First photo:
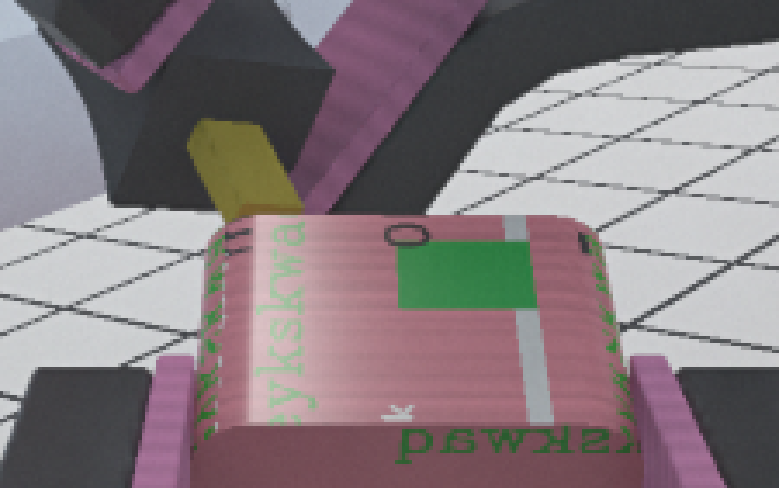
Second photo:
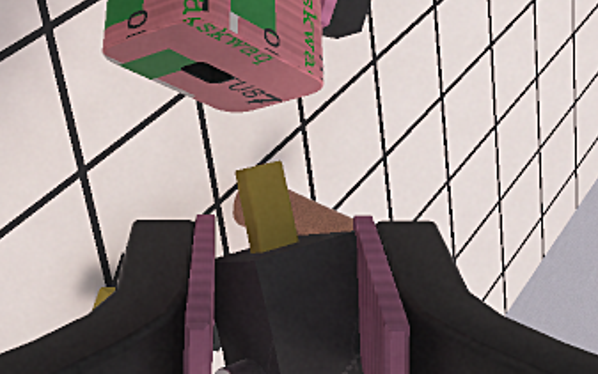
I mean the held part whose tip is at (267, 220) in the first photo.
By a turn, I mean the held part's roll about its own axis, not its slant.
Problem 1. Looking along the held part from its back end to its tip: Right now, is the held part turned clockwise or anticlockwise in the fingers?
Clockwise

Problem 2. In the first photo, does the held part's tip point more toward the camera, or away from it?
Toward

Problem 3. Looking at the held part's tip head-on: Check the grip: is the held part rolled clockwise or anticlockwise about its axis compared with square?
Anticlockwise

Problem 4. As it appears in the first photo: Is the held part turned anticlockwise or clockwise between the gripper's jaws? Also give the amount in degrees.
Anticlockwise, 30°
